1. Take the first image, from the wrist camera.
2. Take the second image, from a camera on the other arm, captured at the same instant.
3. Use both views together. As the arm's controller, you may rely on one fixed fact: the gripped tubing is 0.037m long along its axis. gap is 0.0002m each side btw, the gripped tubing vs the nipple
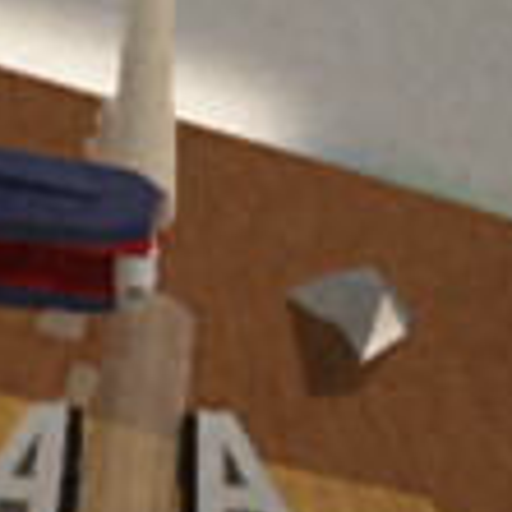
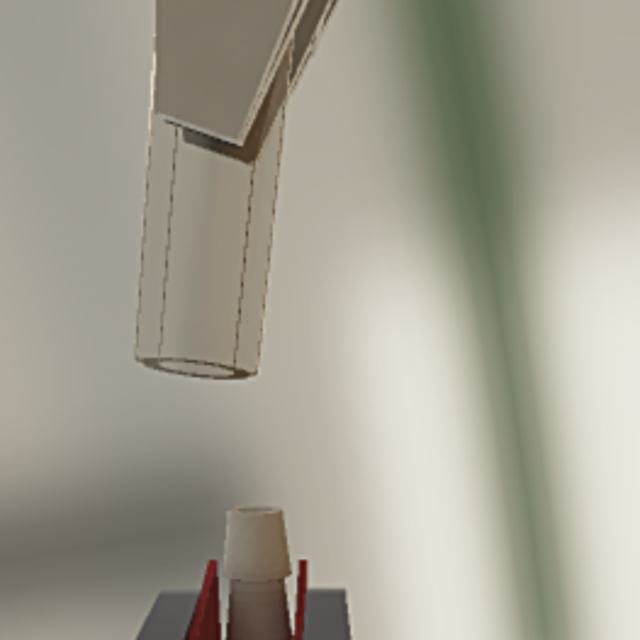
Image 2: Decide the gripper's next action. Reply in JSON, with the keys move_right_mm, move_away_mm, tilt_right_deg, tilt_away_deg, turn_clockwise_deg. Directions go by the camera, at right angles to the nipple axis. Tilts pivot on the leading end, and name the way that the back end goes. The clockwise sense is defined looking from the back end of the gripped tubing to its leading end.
{"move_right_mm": 4.4, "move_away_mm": -2.7, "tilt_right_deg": -7, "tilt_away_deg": 5, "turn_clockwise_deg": 0}
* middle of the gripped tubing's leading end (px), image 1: (151,320)
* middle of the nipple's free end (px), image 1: (134,297)
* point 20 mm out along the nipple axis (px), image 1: (128,393)
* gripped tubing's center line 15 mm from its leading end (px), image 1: (139,411)
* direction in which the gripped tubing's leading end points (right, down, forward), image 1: [0.13, -0.56, 0.82]
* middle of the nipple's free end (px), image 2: (255,509)
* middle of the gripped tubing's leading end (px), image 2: (196,368)
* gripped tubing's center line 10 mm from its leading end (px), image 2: (207,239)
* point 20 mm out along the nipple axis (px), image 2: (247,254)
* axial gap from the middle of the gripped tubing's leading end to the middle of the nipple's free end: 11.2 mm
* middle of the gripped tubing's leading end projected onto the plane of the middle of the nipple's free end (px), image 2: (202,505)
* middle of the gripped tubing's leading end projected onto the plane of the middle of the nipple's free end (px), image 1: (153,270)

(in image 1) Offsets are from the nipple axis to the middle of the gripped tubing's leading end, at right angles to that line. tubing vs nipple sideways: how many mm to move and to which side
2.4 mm, left

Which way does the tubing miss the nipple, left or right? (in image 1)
right

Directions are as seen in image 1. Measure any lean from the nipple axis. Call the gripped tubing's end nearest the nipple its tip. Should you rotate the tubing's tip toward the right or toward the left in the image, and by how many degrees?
Toward the left, 4.0°

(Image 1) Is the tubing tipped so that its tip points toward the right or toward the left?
Its tip points toward the right.

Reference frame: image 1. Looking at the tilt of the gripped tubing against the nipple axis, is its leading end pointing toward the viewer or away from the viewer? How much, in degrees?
7.8° toward

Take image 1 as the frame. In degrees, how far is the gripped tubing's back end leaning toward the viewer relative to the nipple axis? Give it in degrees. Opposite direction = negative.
-7.8
